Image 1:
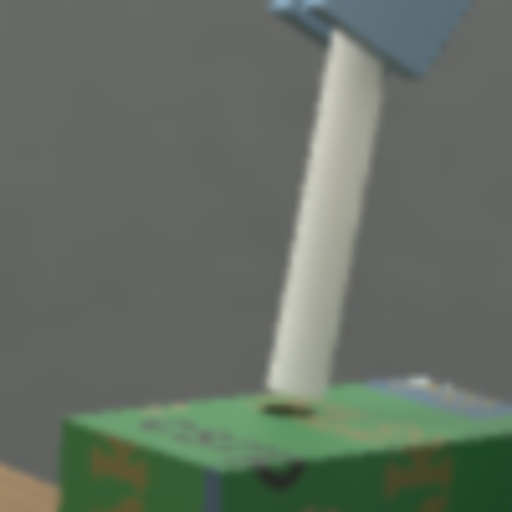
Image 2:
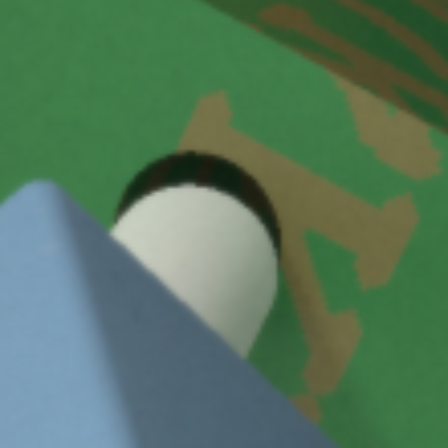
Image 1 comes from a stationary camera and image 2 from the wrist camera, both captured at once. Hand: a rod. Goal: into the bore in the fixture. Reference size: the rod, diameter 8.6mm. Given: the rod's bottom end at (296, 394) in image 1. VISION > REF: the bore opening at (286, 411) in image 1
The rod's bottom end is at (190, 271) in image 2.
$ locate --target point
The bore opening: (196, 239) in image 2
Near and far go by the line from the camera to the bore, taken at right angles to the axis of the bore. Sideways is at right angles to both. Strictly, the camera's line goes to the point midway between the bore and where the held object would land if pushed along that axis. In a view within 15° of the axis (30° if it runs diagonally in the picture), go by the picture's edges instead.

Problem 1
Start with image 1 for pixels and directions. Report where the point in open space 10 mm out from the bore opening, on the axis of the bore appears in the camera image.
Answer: (290, 345)

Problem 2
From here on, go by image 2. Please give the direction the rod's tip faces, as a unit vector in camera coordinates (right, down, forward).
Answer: [0.24, -0.24, 0.94]

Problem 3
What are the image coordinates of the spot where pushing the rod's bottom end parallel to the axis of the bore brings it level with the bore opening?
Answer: (209, 261)

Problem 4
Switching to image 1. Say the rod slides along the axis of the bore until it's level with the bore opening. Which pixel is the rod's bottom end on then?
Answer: (295, 411)

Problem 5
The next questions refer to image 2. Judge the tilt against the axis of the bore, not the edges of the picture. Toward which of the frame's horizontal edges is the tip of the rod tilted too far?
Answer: Toward the top edge

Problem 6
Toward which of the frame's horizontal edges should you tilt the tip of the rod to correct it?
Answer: Toward the bottom edge

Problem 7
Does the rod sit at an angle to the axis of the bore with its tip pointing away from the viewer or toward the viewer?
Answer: Away

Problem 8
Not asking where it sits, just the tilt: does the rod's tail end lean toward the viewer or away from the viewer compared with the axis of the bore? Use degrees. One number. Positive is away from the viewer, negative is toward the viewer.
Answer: -10
